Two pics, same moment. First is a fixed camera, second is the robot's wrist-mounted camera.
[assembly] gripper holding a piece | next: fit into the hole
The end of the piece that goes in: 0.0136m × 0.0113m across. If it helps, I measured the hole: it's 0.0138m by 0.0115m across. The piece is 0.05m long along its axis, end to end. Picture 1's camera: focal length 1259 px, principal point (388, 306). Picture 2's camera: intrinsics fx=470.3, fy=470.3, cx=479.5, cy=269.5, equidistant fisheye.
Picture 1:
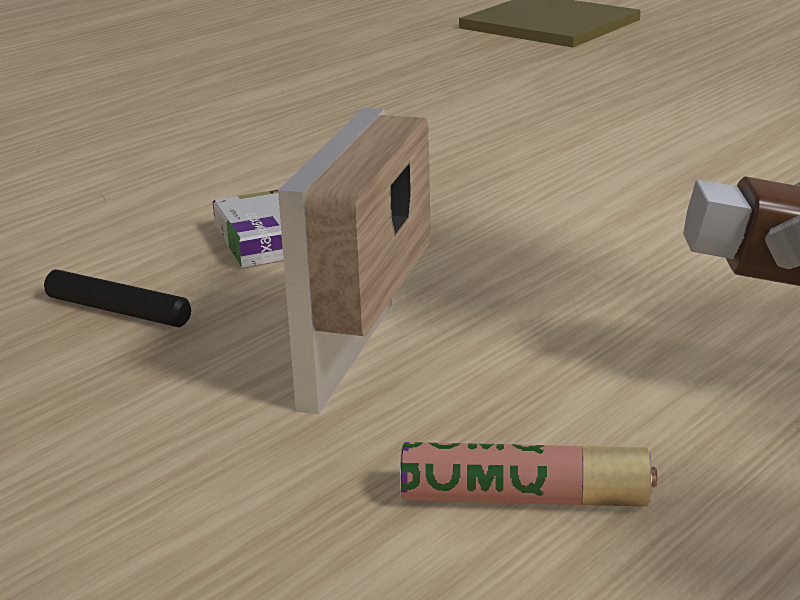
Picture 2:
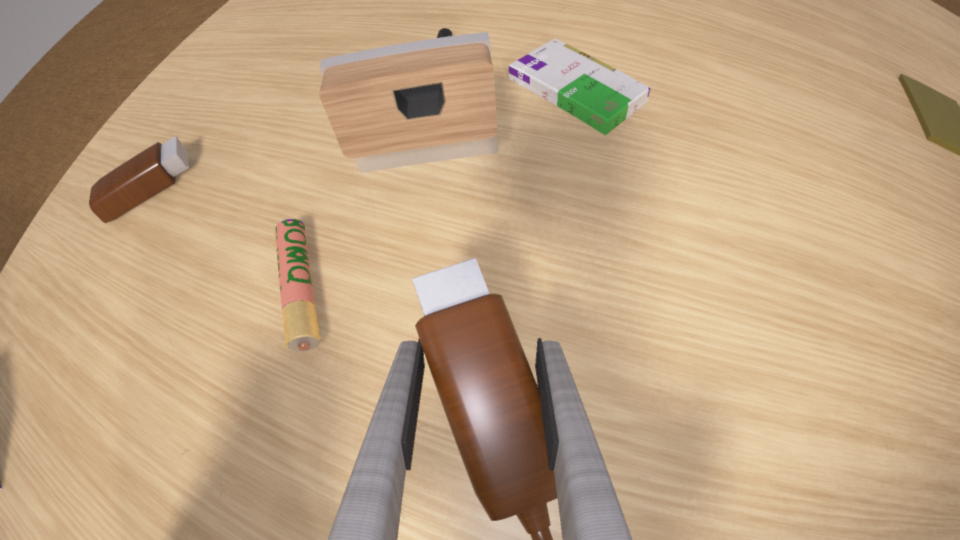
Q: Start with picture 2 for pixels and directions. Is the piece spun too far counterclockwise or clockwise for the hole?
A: Clockwise
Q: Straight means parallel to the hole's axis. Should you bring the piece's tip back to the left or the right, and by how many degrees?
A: The right, 15°
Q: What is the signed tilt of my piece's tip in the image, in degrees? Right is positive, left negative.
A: -15°
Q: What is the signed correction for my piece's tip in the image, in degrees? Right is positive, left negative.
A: 15°
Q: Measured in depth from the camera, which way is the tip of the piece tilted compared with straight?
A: Toward the camera
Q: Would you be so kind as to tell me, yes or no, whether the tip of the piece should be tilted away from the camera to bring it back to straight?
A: Yes
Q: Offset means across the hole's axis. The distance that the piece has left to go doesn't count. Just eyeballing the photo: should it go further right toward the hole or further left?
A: It should go further left.
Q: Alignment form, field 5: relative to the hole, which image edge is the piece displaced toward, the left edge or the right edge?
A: Right edge
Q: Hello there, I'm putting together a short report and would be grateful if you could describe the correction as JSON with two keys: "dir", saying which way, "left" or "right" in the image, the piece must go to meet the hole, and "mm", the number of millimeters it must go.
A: {"dir": "left", "mm": 4}
